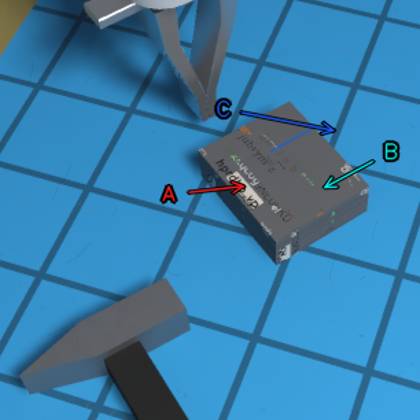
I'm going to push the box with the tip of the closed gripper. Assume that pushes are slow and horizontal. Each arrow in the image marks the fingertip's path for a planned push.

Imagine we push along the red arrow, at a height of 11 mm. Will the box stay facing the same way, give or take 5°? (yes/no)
yes
